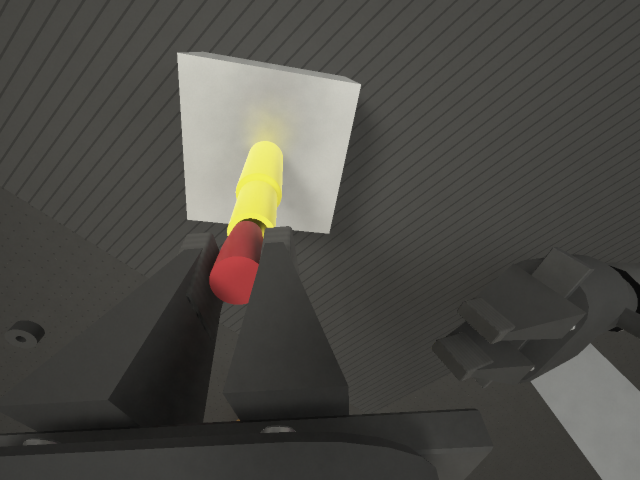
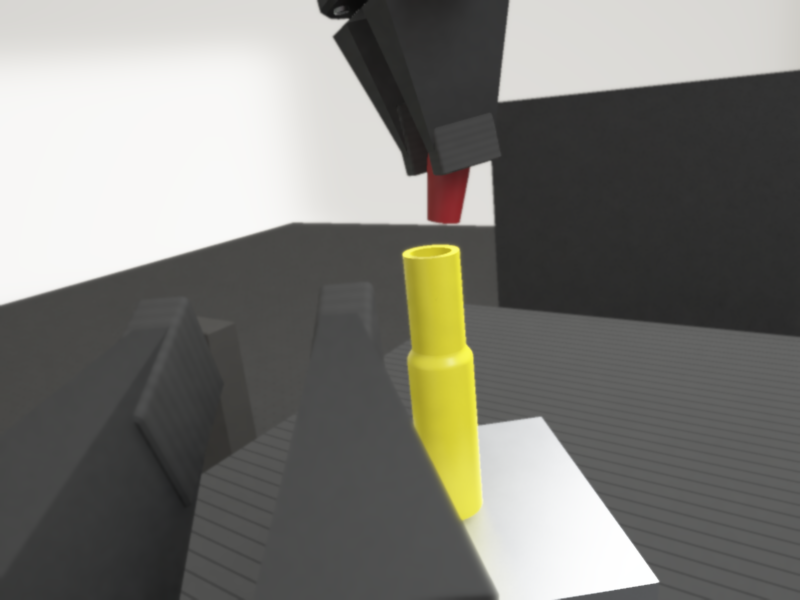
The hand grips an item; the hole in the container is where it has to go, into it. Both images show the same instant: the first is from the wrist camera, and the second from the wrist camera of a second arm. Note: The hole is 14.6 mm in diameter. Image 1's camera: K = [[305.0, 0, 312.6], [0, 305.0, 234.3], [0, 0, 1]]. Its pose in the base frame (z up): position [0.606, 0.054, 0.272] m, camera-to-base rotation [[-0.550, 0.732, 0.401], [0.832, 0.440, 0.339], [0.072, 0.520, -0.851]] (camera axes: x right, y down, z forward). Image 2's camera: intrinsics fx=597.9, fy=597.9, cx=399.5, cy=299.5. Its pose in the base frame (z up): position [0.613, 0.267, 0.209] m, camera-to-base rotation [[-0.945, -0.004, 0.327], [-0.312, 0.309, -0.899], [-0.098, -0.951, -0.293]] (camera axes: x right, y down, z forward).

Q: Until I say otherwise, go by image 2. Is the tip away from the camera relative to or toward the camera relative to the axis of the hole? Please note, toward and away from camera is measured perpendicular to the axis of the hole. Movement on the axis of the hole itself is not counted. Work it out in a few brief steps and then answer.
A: Image 2: tip at (443, 220), hole at (430, 251)
Image 1: tip at (246, 235), hole at (251, 233)
Let g be the gap along the axis, d the offset away from image 2's camera, and s the offset to the right in image 2
s ≈ 5.1 mm
In image 2 it looks 10.1 mm out along the axis: 0.98 g + 0.22 d = 10.1
In image 1 it looks -1.5 mm across the axis (right is positive): -1.0 d + 0.04 s = -1.5
Solving: g = 9.9 mm, d = 1.7 mm
Answer: Away
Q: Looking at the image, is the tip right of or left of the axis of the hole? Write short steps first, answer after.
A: Tip at (443, 220), hole at (430, 251)
Gap along the axis ≈ 10.0 mm
Pushed straight in, it lands at (445, 249)
Its miss has a component of 15.0 px right
Scale that way ≈ 2.91 px/mm
Offset = 15.0 / 2.91 = 5.2 mm
Answer: Right
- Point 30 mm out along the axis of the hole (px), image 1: (242, 281)
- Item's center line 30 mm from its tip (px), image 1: (239, 274)
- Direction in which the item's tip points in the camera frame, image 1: [-0.13, -0.37, 0.92]
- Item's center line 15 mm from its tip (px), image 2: (447, 176)
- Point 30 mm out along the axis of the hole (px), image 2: (423, 162)
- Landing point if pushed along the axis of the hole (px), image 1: (249, 222)
